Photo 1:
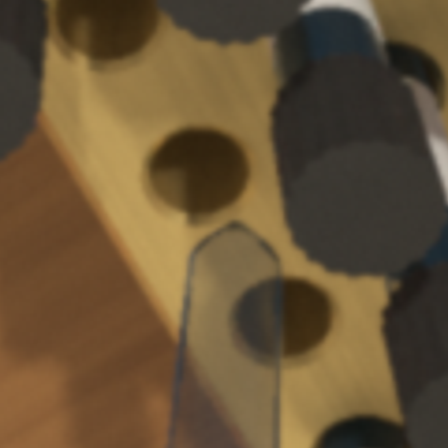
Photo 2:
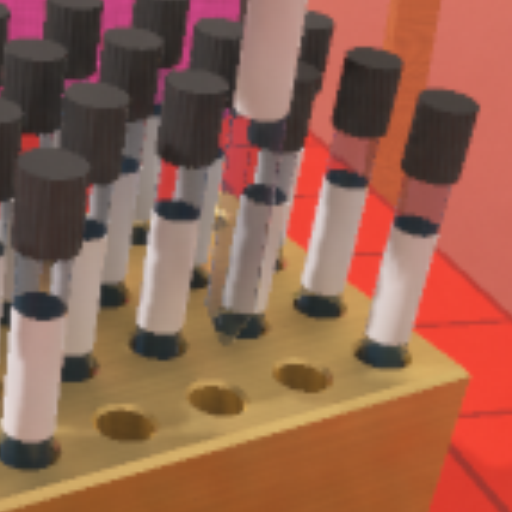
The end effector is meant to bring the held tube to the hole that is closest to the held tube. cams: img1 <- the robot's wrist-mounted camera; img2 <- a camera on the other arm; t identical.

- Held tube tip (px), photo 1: [236, 230]
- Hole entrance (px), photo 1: [199, 176]
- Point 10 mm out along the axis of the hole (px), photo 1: [204, 228]
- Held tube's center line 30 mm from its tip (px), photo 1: [225, 409]
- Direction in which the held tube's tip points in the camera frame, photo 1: [0.17, -0.40, 0.90]
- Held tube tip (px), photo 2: [225, 342]
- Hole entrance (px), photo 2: [217, 397]
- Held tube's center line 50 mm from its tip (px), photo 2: [264, 83]
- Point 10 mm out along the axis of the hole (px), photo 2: [226, 350]
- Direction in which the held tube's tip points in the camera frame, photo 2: [-0.08, 0.73, 0.68]
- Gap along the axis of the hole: 9.9 mm
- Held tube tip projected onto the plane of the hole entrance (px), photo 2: [216, 388]
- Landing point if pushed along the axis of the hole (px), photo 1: [230, 178]

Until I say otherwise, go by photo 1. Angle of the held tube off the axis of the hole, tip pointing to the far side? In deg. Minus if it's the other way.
3

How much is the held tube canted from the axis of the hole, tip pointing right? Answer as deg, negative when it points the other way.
5

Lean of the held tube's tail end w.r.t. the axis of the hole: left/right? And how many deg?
Left, 5°

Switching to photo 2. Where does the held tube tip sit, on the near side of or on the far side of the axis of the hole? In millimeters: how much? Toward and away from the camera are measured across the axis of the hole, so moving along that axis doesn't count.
Far side, 3.1 mm

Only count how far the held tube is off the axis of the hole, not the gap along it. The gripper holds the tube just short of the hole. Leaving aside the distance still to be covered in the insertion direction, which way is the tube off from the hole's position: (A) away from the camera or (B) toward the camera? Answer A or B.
A
